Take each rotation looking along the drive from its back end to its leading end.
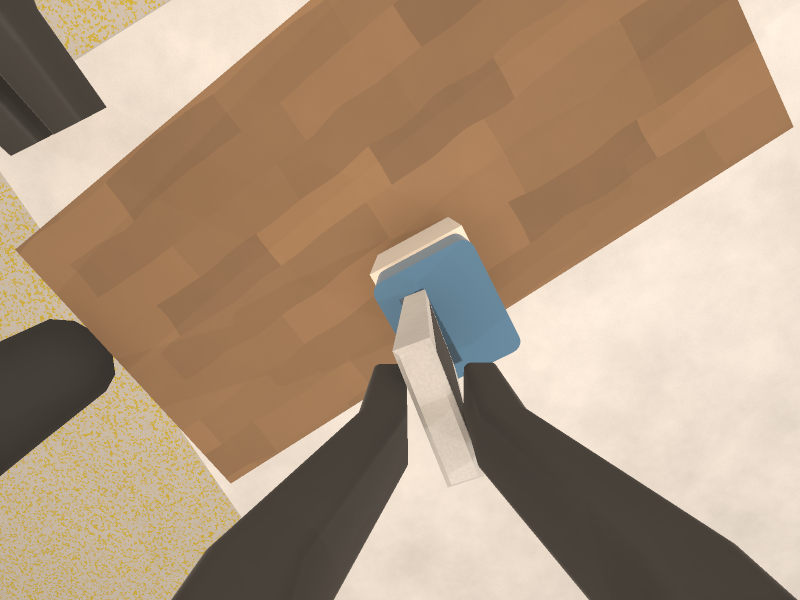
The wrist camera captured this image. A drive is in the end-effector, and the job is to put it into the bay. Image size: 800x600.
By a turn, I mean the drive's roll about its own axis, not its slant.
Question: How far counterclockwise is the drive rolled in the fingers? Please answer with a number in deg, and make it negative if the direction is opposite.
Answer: 20
